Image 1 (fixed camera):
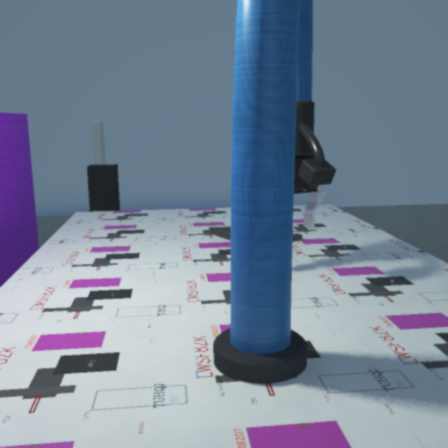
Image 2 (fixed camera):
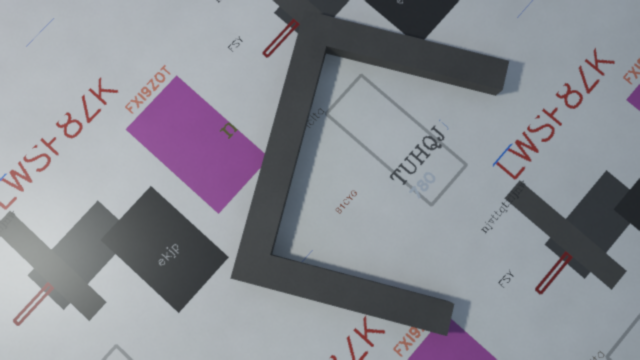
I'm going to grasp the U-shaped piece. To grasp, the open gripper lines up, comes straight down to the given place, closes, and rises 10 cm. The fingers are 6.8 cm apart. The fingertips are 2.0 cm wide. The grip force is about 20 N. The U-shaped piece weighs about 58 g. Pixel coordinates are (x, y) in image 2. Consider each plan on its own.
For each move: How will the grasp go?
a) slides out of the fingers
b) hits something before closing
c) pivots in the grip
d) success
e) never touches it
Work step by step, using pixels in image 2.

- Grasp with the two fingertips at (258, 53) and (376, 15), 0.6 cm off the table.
Way in: clear.
The fingers overlap it by 0.5 cm from their tips.
They meet a corner or a slope.
That's too steep for friction to hold.
Answer: a

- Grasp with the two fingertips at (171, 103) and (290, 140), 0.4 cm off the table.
Way in: a finger hits the U-shaped piece at (295, 121).
Answer: b

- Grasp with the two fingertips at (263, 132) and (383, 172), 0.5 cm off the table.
Way in: clear.
The fingers overlap it by 0.6 cm from their tips.
Width at the pads: 1.6 cm
Once gripped, the pads press on it head-on.
Weight: about 58 g
Center of mass: (342, 161), 3.3 cm horizontally from the middle of where it's gripped
The pads can hold that.
Answer: d
